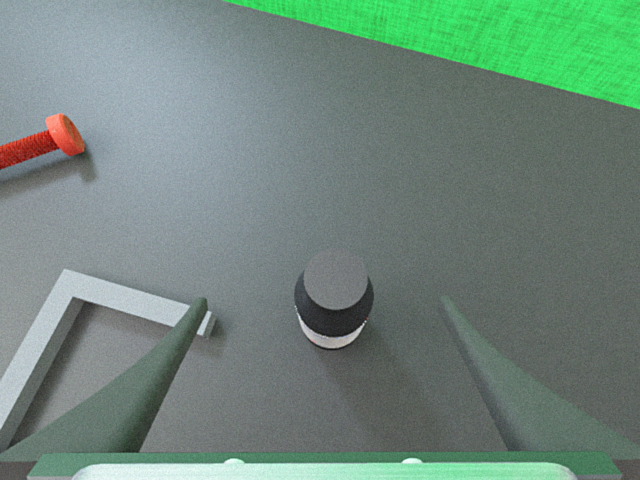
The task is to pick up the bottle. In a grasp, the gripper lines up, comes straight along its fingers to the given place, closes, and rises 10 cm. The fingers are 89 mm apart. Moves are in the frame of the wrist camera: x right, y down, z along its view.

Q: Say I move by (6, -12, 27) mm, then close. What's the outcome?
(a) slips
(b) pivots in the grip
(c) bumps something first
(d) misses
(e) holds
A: e
